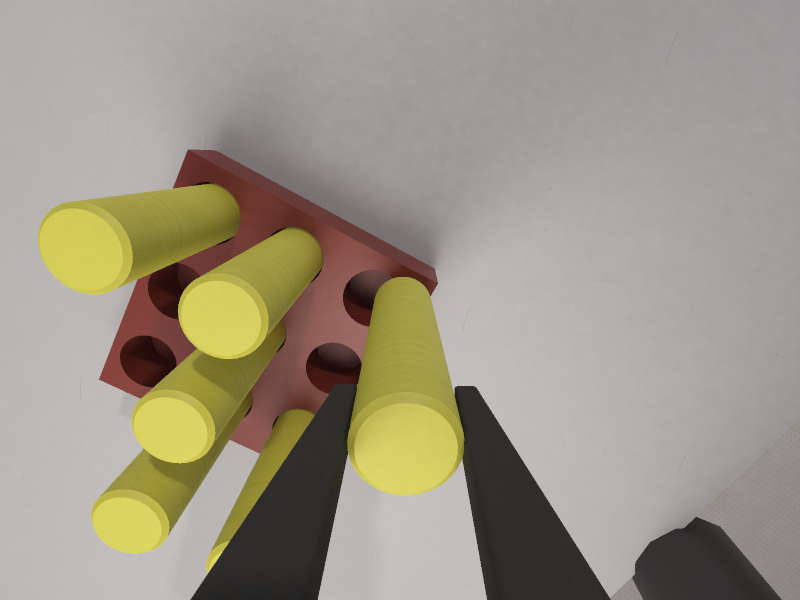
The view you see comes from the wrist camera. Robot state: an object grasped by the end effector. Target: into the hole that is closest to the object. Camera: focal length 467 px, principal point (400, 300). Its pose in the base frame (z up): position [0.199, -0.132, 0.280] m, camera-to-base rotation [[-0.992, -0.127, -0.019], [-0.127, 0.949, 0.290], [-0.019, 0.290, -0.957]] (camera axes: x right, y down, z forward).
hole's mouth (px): (372, 299)
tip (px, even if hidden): (402, 303)
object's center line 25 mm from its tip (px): (403, 318)
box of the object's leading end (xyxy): [378, 279, 427, 327]
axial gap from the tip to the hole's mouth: 7.6 mm
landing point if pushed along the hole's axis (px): (403, 299)
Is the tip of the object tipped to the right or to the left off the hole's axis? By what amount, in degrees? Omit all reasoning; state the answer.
0.9 deg left
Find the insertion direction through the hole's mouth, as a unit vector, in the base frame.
[0.00, 0.00, -1.00]
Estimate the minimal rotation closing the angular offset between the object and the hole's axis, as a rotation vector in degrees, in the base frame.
[-1, 1, 0]
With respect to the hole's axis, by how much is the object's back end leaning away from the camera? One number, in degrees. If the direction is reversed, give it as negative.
-1.5
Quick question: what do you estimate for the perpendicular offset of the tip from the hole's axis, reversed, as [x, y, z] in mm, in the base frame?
[16.5, 1.8, 0.0]
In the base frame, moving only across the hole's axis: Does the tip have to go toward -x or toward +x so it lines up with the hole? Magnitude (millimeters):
16.5 mm +x
